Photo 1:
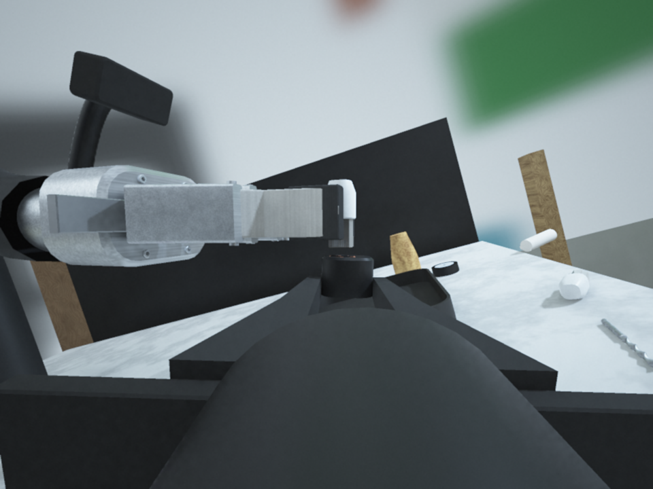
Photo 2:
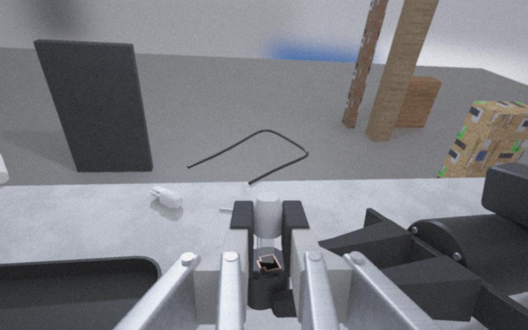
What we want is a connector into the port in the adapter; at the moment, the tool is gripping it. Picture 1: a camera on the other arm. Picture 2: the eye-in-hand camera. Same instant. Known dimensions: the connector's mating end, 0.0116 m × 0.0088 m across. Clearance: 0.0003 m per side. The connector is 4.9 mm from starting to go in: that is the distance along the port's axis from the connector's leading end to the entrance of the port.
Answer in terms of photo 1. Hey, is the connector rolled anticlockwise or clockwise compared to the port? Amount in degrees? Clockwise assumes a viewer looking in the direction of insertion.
clockwise, 19.9 deg

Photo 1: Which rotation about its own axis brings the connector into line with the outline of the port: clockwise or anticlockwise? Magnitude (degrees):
anticlockwise, 19.9 deg

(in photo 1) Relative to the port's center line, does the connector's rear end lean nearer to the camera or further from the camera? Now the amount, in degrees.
nearer, 1.4 deg

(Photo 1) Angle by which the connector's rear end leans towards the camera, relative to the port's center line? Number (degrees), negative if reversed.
1.4

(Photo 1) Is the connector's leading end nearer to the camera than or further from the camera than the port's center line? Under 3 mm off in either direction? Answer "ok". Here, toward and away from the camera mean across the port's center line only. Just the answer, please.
ok

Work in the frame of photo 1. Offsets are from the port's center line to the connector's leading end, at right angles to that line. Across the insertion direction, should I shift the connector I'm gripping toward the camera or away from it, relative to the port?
I should shift it toward the camera.

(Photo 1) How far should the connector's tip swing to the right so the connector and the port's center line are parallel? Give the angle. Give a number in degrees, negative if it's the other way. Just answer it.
-2.0
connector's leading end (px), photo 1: [341, 247]
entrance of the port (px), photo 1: [342, 256]
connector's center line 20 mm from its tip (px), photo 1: [340, 209]
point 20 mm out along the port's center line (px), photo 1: [343, 218]
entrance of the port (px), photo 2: [269, 262]
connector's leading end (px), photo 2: [267, 255]
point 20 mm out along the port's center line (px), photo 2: [268, 229]
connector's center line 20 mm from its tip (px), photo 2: [267, 222]
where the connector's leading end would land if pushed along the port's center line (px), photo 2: [267, 263]
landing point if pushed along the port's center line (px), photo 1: [340, 256]
